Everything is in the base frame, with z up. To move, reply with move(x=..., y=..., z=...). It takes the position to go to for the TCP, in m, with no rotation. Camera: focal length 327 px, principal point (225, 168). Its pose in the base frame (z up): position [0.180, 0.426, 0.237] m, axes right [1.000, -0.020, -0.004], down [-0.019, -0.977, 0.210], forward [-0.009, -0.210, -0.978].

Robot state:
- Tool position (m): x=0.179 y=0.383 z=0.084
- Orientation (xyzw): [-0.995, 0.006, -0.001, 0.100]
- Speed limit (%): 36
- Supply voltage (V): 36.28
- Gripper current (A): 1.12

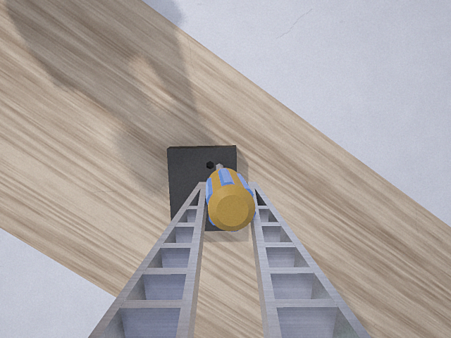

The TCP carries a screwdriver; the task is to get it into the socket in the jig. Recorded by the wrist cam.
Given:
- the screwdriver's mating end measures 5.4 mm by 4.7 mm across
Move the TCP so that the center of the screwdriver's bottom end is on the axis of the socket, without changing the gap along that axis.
move(x=0.173, y=0.384, z=0.084)
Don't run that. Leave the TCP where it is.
move(x=0.179, y=0.383, z=0.084)
